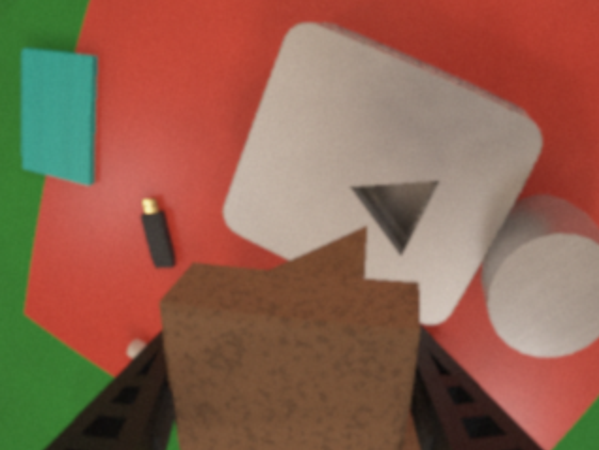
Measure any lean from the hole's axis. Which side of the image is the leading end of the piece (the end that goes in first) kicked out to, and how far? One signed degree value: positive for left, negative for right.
5°
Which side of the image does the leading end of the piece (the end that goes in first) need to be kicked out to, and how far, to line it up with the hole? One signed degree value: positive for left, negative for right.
-5°
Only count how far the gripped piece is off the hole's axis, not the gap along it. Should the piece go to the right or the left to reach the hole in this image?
The right
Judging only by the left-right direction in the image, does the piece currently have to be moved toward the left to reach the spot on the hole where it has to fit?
No
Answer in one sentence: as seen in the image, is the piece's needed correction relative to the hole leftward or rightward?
Its needed correction is rightward.
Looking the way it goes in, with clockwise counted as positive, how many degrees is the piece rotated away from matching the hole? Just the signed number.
-21
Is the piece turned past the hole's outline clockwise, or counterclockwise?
counterclockwise
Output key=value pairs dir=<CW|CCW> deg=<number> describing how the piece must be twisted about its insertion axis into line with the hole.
dir=CW deg=21
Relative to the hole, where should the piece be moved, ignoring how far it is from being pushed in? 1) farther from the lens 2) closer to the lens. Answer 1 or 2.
2
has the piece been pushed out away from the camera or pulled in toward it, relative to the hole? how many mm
pushed out away from the camera, 5.3 mm
